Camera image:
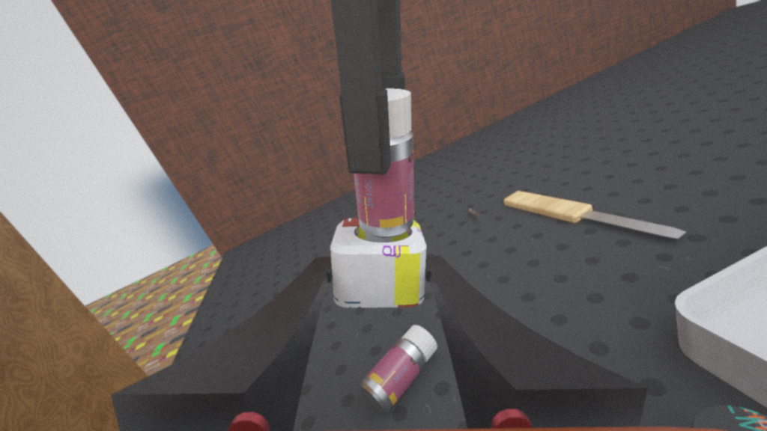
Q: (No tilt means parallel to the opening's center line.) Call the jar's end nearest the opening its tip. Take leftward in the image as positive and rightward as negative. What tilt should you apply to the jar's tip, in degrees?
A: 3°

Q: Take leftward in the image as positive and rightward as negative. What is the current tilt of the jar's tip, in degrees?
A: -3°

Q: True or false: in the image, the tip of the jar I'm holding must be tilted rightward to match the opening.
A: False

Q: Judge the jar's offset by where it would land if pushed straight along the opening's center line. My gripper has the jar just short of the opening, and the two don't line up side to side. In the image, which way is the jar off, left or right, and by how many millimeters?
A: Right, 1.5 mm

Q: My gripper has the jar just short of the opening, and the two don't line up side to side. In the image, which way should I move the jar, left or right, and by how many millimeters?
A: Left, 1.5 mm

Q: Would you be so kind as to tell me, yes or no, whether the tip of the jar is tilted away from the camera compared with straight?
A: Yes
